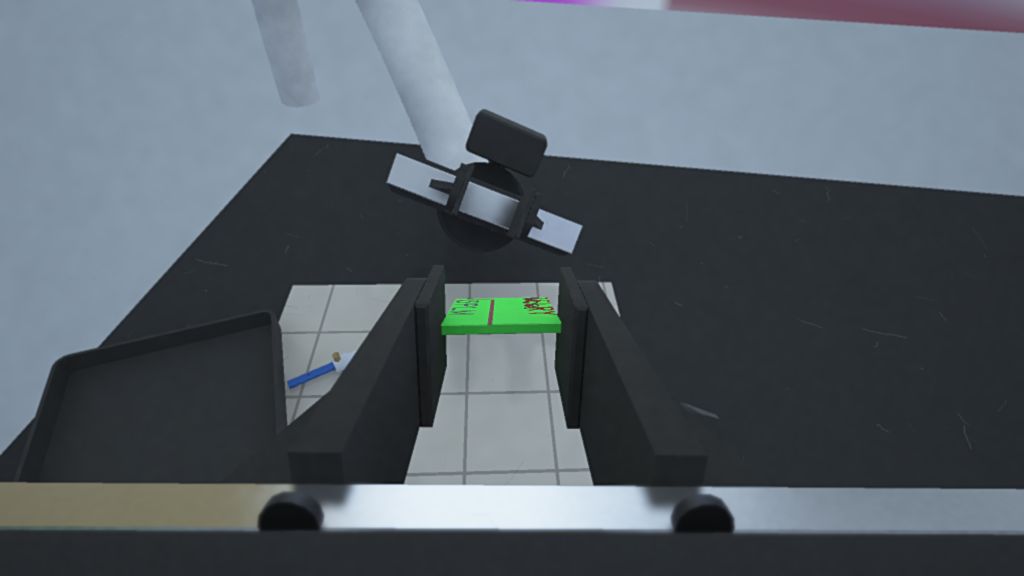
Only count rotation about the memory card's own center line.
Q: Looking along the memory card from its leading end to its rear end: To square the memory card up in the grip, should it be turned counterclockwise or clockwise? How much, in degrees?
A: Counterclockwise, 2 degrees
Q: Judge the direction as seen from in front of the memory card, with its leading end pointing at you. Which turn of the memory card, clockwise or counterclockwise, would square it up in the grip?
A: Counterclockwise
